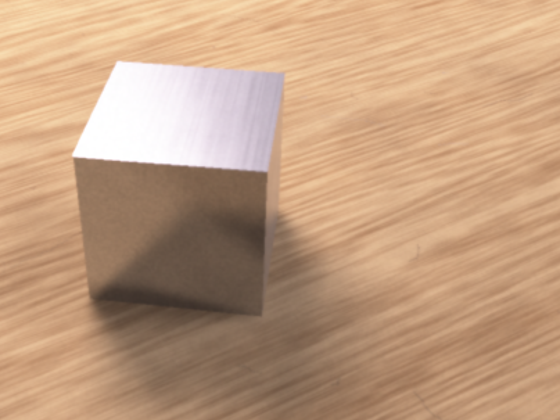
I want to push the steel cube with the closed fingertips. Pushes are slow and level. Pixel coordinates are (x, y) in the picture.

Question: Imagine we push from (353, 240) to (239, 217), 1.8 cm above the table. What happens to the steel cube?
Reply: It slides along with almost no turn.
